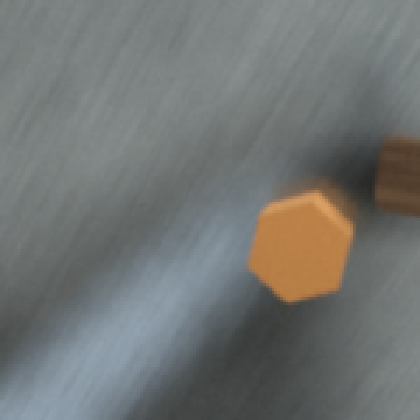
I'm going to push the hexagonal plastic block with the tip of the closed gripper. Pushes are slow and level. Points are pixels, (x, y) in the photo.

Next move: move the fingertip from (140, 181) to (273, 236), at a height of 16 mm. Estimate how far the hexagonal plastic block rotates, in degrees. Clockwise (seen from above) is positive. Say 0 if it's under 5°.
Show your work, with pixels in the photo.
In the photo, it goes mostly right.
The center of mass is at (302, 245).
The push's line passes through the center of mass.
Pushing right, through the center of mass, slides it with almost no turn.
Answer: 0
